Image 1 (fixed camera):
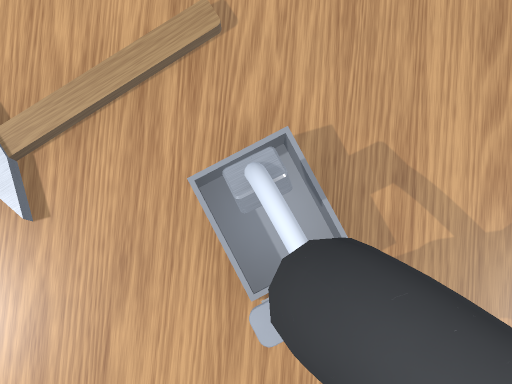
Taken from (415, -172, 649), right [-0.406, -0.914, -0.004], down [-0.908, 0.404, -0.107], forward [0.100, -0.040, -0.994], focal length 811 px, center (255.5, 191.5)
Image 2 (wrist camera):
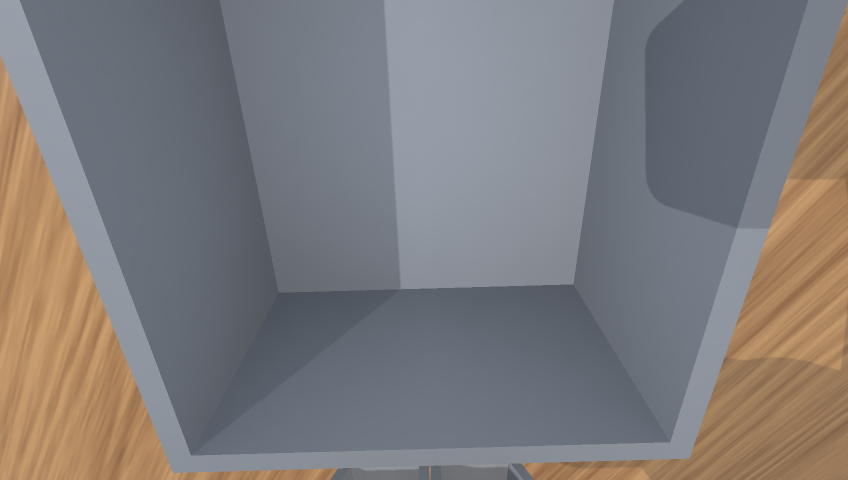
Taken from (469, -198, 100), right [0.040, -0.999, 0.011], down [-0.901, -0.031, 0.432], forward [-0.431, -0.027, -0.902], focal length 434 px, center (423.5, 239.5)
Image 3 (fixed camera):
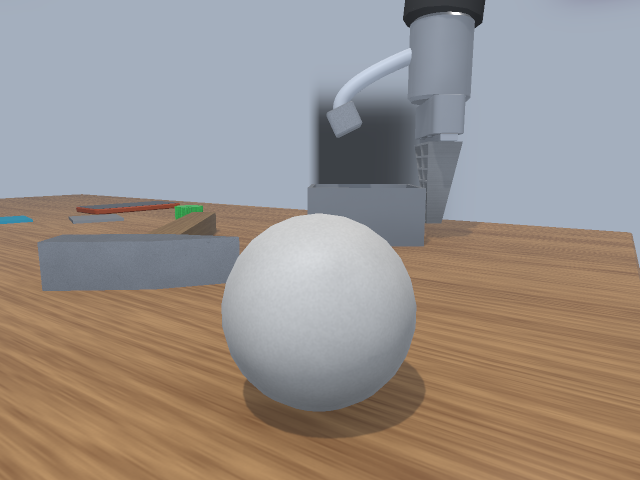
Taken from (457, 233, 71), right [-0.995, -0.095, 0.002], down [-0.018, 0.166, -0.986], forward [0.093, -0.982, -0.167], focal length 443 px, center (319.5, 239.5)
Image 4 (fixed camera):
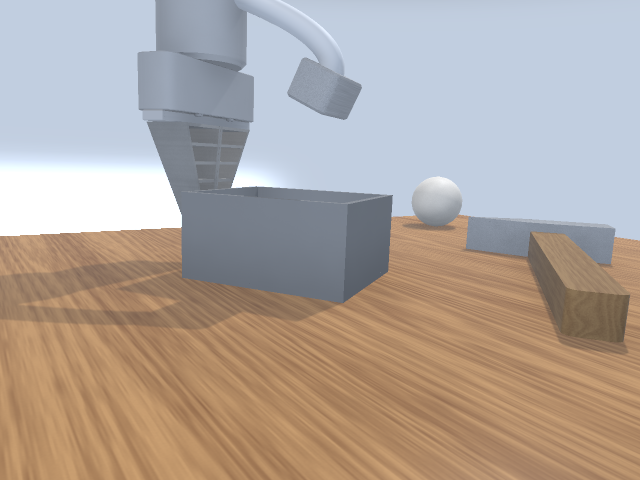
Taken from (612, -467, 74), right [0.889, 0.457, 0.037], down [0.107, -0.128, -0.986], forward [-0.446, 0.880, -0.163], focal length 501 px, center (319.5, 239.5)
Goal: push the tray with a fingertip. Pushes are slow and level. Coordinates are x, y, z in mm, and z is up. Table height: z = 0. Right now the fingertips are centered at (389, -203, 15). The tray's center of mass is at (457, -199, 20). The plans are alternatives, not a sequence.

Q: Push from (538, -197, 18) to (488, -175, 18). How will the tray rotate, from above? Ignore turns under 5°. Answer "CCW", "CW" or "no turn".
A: CCW

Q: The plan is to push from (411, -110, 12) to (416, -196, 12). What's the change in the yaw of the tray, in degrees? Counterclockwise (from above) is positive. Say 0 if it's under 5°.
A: 35

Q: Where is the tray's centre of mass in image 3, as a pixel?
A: (362, 217)
